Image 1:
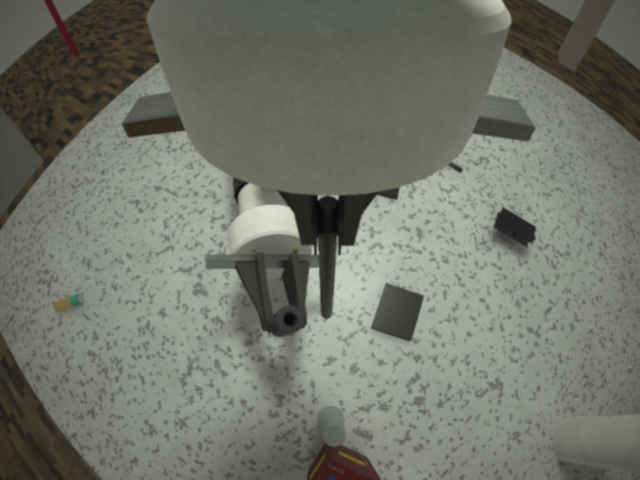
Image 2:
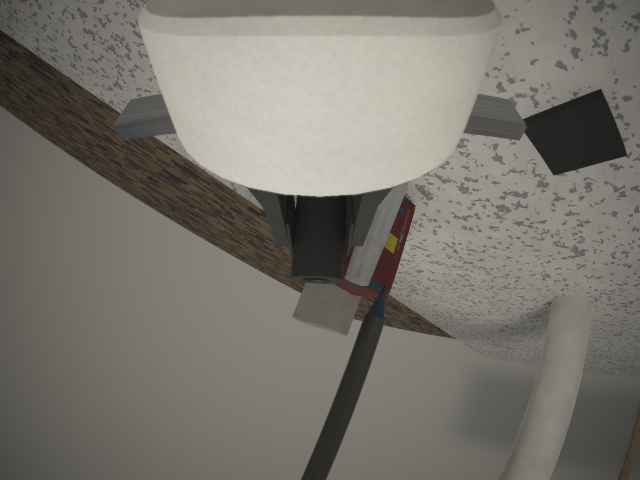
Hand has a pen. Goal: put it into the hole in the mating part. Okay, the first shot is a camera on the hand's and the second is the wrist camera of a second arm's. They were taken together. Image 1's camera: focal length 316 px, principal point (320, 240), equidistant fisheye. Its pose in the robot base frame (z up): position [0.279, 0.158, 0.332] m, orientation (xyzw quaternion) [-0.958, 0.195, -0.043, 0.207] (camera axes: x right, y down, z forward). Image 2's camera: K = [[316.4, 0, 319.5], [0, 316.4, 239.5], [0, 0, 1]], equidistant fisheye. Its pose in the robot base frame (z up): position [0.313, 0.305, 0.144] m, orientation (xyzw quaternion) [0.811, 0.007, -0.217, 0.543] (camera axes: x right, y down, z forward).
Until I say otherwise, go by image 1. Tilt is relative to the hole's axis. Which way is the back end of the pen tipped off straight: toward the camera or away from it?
The back end is tipped toward the camera.
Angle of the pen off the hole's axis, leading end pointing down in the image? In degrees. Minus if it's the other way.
17
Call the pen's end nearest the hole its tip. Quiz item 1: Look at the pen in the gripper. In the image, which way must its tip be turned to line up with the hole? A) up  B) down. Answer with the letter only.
A
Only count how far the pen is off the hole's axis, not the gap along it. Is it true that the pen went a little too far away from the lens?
Yes
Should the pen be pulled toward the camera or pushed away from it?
pulled
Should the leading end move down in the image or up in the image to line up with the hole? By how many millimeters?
10.5 mm up
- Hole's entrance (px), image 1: (290, 319)
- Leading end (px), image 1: (326, 319)
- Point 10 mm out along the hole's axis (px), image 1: (294, 317)
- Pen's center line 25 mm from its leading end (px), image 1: (326, 307)
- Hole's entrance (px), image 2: (316, 280)
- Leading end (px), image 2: (385, 285)
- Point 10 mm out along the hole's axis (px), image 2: (315, 308)
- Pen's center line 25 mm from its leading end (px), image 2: (364, 348)
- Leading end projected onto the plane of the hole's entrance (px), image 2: (385, 284)
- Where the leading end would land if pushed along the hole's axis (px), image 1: (326, 319)
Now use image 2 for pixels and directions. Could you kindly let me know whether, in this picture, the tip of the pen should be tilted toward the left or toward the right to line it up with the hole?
The tip should be tilted toward the left.
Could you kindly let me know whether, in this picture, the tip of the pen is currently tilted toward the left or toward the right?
The tip is tilted toward the right.
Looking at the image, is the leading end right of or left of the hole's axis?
Right
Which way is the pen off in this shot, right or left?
It's off to the right.
